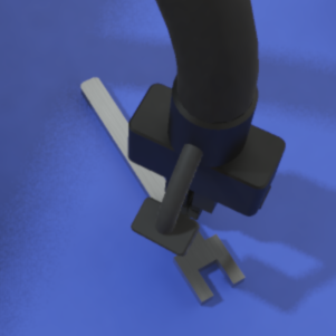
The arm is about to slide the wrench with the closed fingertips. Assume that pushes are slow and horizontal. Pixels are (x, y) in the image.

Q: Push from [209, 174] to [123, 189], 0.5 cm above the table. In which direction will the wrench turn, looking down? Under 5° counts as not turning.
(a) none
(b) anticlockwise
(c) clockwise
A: b
